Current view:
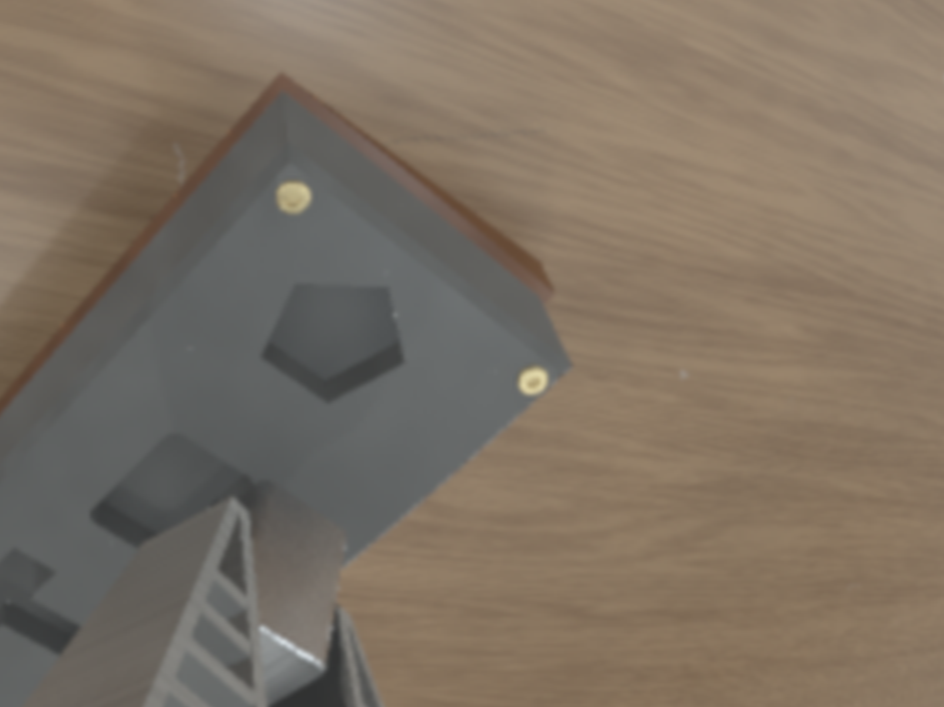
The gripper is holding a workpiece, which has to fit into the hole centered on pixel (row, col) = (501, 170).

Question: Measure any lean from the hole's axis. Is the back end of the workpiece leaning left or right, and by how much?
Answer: Left, 11°
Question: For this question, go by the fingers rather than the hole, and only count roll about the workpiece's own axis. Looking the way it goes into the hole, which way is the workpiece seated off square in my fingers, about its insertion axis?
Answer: Counterclockwise
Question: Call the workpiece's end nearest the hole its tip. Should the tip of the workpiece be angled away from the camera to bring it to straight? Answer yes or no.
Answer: yes
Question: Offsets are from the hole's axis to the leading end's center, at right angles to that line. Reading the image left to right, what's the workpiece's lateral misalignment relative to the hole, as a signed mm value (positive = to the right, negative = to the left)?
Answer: +15.7 mm
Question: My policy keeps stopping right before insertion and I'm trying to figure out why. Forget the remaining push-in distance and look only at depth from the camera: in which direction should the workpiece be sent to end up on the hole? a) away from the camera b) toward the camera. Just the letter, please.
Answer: a
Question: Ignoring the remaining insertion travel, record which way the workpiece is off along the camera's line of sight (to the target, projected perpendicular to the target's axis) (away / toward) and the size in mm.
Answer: Toward, 2.0 mm
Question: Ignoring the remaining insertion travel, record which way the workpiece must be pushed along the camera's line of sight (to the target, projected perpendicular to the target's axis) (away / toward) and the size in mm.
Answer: Away, 2.0 mm
